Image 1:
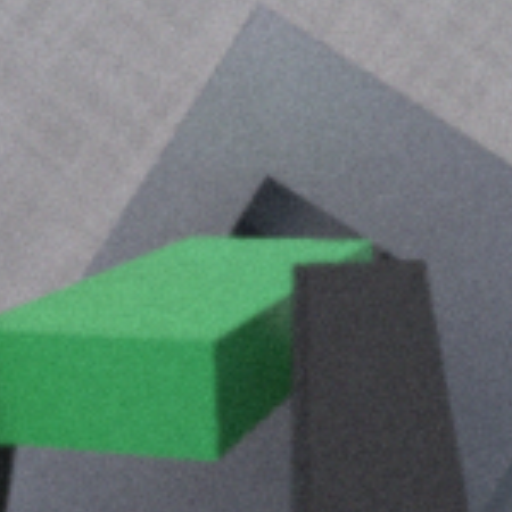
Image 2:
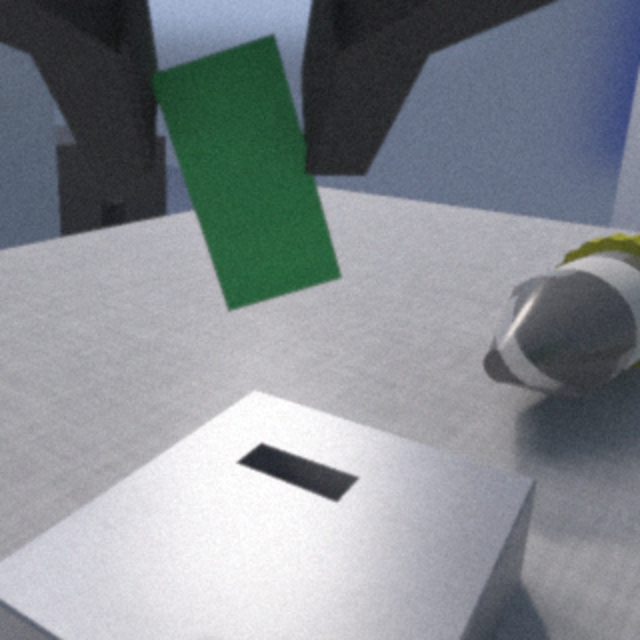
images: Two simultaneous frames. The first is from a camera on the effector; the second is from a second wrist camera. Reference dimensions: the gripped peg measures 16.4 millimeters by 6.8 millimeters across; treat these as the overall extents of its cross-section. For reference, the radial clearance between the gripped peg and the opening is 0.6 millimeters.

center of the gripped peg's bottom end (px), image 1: (280, 278)
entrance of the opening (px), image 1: (314, 248)
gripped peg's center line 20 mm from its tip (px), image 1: (181, 336)
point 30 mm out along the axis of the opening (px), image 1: (316, 303)
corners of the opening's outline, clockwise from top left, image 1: (267, 174), (401, 261), (362, 322), (227, 235)
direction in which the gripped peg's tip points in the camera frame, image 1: [0.31, 0.00, 0.95]
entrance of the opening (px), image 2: (296, 470)
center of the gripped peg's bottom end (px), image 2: (283, 287)
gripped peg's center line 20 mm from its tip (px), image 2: (242, 152)
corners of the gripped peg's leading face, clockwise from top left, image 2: (228, 295), (335, 263), (342, 278), (228, 311)
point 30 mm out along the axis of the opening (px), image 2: (306, 282)
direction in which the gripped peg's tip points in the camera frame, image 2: [0.30, 0.91, 0.30]
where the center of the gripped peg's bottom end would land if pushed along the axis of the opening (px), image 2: (275, 462)
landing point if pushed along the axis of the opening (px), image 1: (286, 231)
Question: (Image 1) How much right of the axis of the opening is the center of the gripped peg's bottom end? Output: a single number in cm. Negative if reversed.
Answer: -0.31
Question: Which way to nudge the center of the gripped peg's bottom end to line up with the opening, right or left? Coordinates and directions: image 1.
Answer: right
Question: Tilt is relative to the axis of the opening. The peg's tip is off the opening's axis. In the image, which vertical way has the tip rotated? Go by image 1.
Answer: Up
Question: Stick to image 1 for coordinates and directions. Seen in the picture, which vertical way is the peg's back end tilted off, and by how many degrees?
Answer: Down, 2°
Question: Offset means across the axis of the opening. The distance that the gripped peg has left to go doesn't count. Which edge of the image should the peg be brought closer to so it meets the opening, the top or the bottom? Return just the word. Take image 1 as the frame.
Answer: bottom
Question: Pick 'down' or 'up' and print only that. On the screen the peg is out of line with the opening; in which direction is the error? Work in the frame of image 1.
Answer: up
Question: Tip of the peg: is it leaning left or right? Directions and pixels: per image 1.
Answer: Right.
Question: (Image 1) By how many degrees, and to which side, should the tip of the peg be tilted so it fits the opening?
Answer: 19° to the left
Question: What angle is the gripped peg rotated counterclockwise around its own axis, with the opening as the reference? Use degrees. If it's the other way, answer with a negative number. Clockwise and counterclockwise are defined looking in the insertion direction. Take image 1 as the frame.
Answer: 34
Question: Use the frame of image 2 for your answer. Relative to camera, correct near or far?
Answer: Near
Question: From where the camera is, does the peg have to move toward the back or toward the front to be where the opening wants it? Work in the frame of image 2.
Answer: front
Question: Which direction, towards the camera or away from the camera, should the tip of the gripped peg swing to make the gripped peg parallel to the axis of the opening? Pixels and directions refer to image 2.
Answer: towards
